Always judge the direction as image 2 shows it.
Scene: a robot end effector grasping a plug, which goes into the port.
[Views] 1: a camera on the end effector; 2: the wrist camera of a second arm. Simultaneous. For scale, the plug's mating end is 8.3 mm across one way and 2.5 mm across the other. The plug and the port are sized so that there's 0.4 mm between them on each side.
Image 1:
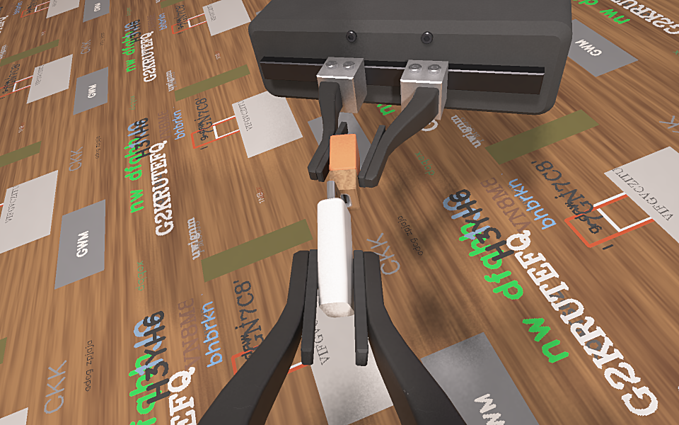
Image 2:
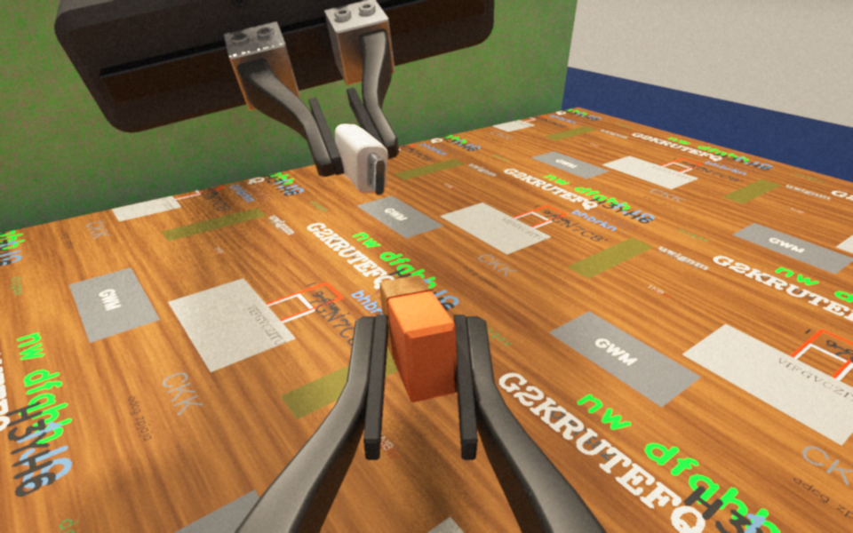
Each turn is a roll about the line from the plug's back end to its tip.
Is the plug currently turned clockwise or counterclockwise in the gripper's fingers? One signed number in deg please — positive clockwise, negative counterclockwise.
16
